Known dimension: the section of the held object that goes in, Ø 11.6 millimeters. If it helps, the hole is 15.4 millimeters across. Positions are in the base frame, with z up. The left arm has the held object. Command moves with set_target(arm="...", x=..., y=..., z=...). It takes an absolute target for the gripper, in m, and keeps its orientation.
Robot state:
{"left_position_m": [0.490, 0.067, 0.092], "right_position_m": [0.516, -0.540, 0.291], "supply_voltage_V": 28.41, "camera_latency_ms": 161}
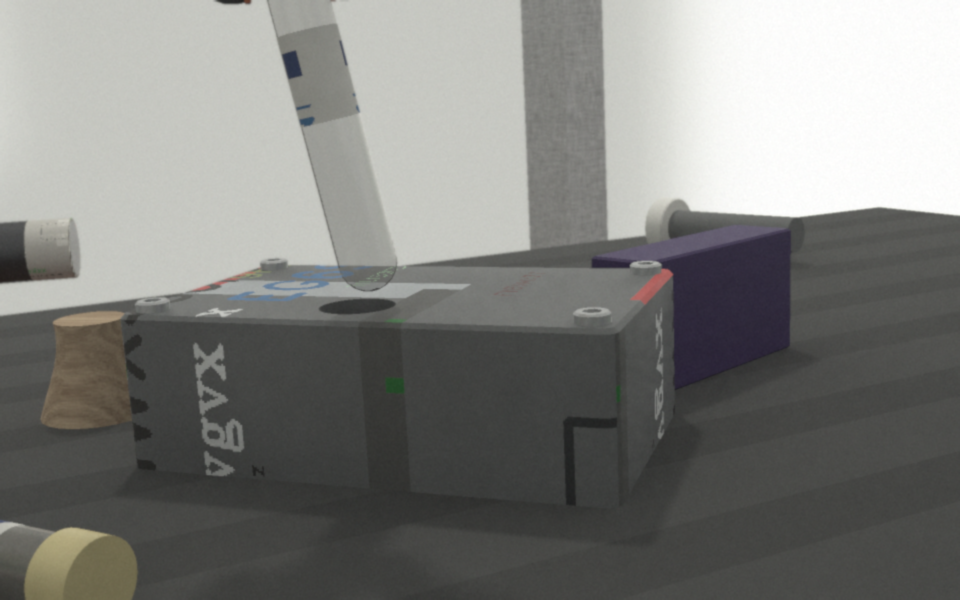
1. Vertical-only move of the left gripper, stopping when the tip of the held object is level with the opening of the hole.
set_target(arm="left", x=0.490, y=0.067, z=0.089)
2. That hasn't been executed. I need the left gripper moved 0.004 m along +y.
set_target(arm="left", x=0.490, y=0.071, z=0.092)
